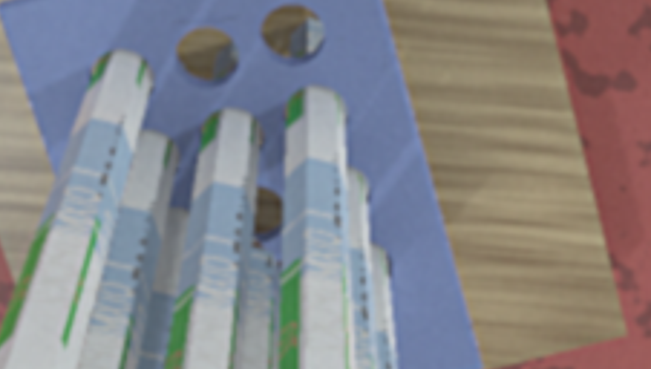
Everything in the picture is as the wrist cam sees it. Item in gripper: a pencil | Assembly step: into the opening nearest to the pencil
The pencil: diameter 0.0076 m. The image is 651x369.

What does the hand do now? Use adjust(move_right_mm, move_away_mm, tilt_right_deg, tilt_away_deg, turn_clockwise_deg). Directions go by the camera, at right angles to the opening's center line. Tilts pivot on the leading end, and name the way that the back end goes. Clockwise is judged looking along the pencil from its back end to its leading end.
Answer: adjust(0.0, 0.1, 0, 0, 0)
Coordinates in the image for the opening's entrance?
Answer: (255, 214)
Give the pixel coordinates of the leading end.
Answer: (253, 240)
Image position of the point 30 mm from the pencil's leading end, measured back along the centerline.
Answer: (246, 350)
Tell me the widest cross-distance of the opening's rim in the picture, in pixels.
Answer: 63 px
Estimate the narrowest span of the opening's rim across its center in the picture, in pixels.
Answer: 58 px
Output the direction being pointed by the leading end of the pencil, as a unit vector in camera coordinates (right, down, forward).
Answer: [-0.01, -0.32, 0.95]
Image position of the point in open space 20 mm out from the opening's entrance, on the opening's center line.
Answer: (250, 279)
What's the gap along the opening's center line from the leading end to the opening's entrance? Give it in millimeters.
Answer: 8.7 mm
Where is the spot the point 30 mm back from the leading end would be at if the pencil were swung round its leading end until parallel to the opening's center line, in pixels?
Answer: (245, 350)
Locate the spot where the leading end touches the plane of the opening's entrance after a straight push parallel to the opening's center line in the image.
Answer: (256, 213)
